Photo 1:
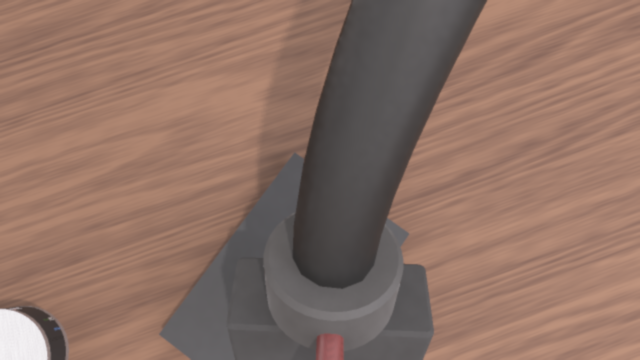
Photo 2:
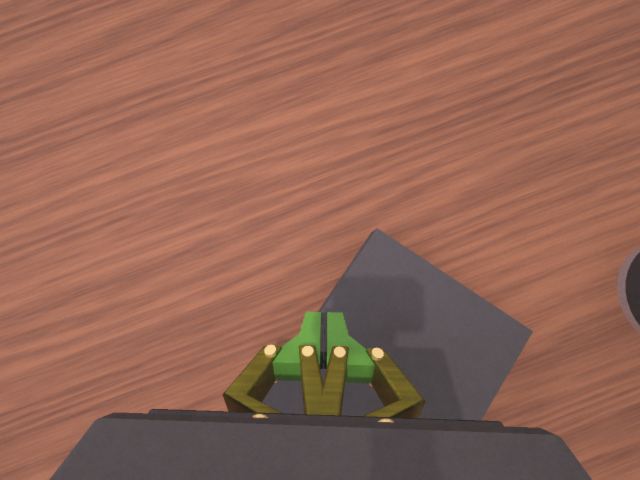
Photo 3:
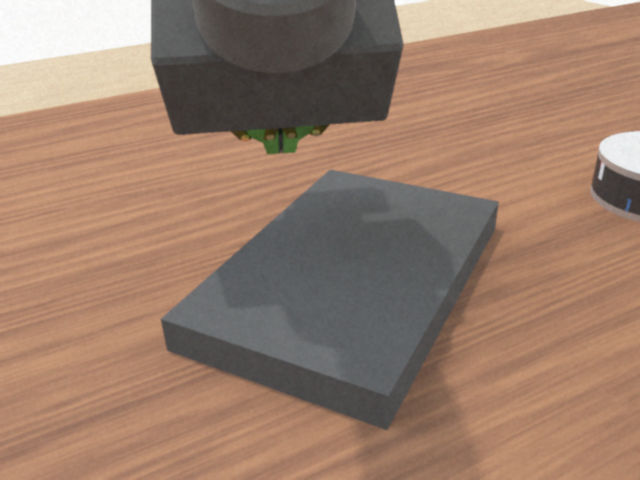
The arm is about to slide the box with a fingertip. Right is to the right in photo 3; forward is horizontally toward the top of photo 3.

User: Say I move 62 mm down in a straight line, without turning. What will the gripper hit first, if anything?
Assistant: The box
